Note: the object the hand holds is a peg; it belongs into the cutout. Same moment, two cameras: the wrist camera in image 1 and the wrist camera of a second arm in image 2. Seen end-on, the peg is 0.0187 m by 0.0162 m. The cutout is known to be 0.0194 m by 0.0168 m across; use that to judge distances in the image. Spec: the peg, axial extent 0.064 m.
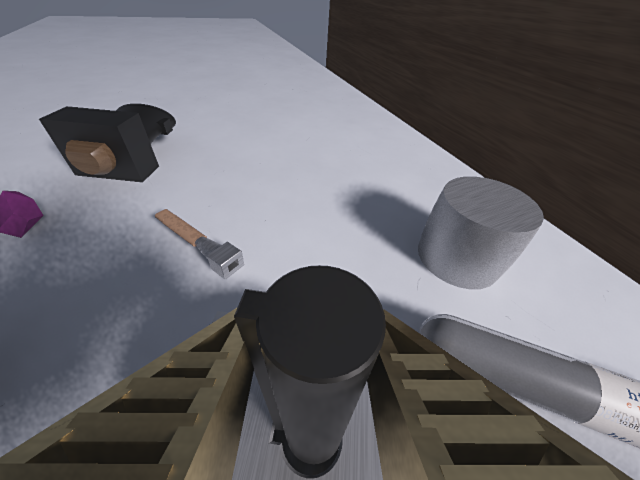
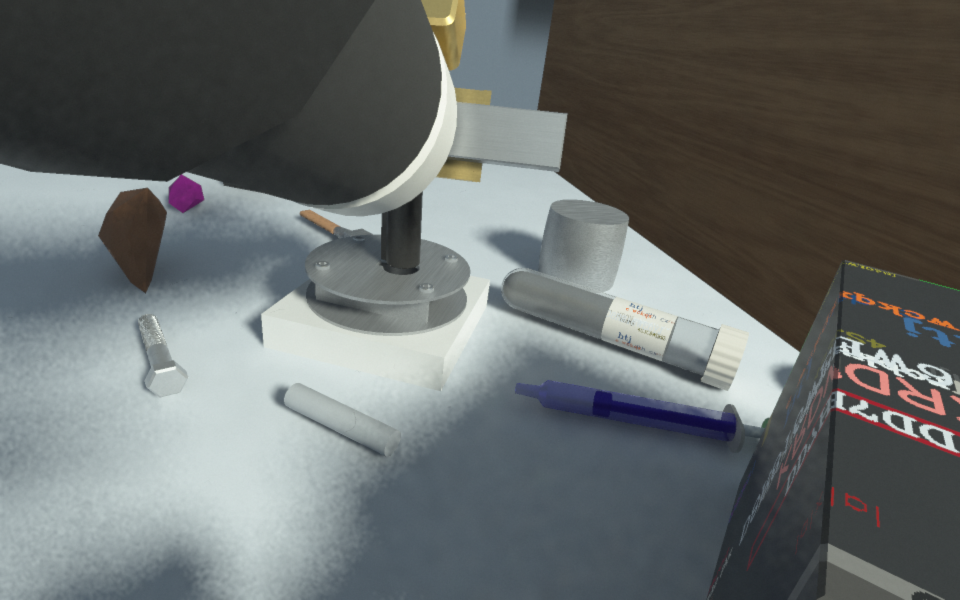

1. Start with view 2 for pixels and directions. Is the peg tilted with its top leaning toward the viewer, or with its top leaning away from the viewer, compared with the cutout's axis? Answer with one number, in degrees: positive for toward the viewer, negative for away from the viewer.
0

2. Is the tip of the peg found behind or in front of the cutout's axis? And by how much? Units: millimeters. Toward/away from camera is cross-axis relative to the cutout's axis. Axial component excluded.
1 mm behind

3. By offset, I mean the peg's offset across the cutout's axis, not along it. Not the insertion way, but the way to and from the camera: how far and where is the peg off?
1 mm too far from the camera

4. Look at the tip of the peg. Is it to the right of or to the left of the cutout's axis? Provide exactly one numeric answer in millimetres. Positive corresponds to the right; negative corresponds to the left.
1

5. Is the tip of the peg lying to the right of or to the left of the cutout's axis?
Right
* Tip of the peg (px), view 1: x=313, y=428
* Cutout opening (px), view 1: x=311, y=436
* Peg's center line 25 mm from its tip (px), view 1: x=315, y=402
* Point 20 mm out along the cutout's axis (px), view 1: x=313, y=418
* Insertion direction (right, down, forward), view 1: [-0.05, 0.72, 0.70]
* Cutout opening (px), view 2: x=400, y=267
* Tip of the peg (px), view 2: x=403, y=262
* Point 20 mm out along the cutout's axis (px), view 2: x=402, y=227
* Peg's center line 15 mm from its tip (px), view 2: x=403, y=233
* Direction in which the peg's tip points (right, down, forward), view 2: [-0.09, 0.89, 0.46]
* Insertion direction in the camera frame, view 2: [-0.12, 0.89, 0.45]
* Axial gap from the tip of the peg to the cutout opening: 2 mm
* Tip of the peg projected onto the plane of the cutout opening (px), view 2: x=403, y=265
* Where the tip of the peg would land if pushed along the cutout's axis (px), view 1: x=313, y=429

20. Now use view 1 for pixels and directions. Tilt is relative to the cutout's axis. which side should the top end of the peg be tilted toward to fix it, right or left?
right

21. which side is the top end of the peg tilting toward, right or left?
left
